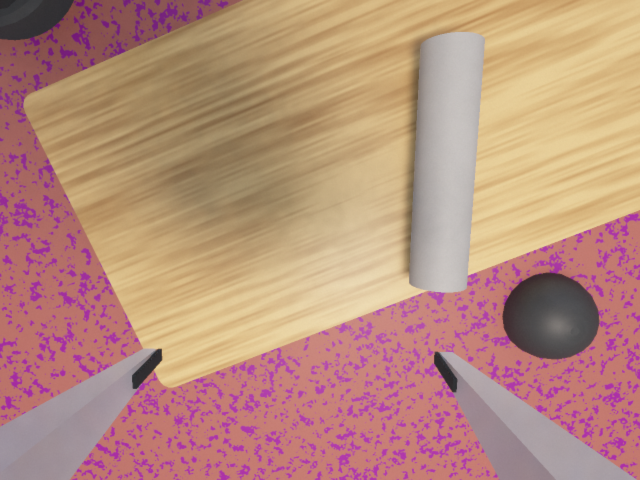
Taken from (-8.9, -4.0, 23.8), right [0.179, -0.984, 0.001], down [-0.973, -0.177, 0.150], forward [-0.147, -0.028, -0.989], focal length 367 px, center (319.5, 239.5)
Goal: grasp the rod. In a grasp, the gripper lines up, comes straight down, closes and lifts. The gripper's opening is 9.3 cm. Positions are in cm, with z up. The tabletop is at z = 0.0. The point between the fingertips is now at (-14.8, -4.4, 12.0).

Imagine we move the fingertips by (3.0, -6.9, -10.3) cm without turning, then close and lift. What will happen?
It's held firmly, and lifts cleanly.

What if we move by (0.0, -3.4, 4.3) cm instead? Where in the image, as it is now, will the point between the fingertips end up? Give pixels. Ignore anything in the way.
(434, 465)

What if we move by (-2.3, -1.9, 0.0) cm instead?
(341, 424)

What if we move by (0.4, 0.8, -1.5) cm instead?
(281, 325)

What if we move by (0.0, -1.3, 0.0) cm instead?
(335, 361)

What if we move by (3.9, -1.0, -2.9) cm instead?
(342, 237)

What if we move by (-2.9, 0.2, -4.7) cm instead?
(290, 365)
